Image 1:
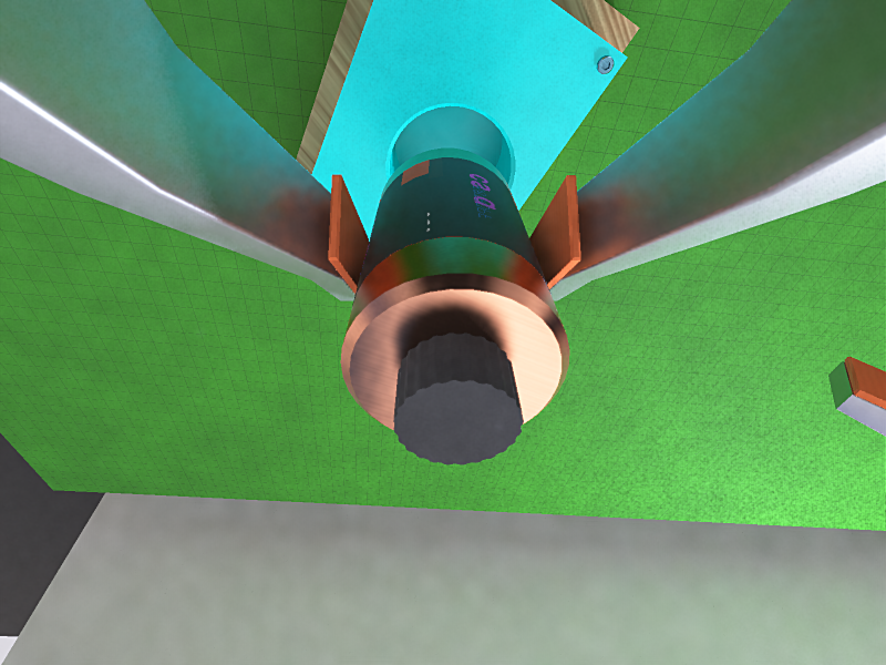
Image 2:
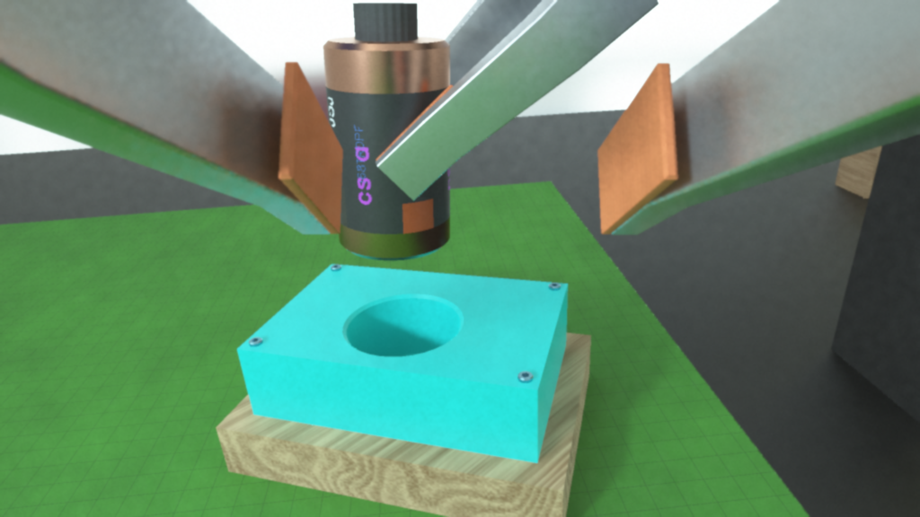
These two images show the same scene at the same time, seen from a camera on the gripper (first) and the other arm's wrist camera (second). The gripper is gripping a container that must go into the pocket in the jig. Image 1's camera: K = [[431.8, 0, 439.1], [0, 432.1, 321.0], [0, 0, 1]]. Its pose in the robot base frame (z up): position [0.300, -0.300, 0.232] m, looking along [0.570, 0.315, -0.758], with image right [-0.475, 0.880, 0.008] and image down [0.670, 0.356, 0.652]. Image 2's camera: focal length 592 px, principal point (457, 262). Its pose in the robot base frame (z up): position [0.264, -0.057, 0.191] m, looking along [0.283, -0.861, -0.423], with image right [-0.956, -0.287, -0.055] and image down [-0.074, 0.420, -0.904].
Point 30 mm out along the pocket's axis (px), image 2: (396, 260)
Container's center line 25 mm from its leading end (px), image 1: (448, 250)
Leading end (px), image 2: (395, 240)
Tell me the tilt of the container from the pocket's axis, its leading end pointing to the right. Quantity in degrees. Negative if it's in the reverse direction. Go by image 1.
0
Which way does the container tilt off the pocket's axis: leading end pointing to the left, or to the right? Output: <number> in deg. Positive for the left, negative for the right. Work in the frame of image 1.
0
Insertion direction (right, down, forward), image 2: [0.05, 0.90, 0.42]
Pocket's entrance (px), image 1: (450, 173)
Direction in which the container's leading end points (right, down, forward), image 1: [-0.01, -0.61, 0.80]
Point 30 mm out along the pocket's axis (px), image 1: (452, 206)
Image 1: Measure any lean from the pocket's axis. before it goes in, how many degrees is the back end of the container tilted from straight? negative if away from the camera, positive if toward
+3°
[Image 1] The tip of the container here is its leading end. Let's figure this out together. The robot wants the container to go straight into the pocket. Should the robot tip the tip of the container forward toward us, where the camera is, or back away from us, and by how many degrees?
Forward toward us, 3 degrees.
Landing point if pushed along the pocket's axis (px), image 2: (403, 319)
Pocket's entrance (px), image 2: (403, 322)
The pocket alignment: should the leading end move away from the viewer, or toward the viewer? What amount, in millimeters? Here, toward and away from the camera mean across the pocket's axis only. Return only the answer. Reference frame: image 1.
0.7 mm away
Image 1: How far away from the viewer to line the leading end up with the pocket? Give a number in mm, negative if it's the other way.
0.7
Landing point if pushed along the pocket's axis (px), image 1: (444, 172)
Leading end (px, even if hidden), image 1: (446, 215)
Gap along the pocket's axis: 38.0 mm
